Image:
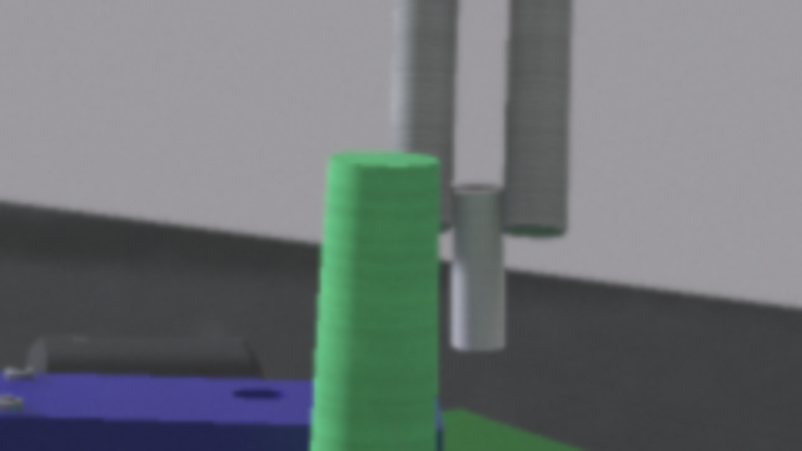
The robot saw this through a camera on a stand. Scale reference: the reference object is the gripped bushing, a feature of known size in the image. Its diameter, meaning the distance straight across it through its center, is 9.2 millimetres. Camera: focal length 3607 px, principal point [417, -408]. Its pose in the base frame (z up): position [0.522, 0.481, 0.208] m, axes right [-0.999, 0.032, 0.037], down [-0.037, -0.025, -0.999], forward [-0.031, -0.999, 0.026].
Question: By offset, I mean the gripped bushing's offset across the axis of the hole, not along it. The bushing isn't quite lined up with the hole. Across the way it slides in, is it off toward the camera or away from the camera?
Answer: away
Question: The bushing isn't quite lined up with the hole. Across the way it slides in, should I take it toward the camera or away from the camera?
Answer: toward
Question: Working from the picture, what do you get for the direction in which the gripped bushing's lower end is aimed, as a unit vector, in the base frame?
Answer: [-0.05, -0.04, -1.00]
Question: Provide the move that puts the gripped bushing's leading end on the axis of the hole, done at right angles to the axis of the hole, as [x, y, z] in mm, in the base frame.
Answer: [39.0, 14.7, 0.0]
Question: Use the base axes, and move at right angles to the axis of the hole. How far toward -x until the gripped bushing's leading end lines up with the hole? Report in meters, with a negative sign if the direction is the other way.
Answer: -0.0390
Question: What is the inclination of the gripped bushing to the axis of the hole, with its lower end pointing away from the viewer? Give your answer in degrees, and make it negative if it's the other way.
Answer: 2
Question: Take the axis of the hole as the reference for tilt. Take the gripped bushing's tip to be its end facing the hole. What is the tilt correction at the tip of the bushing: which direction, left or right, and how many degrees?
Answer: Left, 3°
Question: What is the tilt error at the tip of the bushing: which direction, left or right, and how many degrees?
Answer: Right, 3°
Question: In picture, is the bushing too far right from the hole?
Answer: Yes
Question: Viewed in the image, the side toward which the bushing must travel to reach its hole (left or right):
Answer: Left
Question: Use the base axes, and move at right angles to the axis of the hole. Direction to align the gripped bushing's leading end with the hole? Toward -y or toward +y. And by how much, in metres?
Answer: Can't tell exactly from this view: probably between 0.0120 m +y and 0.0250 m +y. I'd look again from closer, or from another side.
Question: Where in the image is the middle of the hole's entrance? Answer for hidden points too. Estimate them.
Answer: [259, 394]
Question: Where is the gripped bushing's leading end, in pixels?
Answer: [479, 345]
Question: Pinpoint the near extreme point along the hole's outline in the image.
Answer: [258, 399]
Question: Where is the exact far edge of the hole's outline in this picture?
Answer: [260, 389]
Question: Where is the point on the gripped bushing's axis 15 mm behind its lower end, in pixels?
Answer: [478, 261]
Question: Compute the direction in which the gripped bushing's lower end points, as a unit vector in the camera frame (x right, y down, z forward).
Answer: [0.01, 1.00, 0.01]
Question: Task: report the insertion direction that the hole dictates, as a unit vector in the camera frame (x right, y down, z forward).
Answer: [-0.04, 1.00, -0.03]
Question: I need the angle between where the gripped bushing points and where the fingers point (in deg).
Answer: 17
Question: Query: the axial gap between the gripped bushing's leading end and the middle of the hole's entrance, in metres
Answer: 0.0071
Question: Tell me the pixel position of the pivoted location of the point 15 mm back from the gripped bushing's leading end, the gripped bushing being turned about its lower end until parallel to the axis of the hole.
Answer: [482, 261]
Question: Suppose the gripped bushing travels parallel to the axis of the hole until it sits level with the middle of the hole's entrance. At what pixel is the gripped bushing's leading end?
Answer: [477, 384]
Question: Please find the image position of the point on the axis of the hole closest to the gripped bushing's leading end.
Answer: [260, 353]
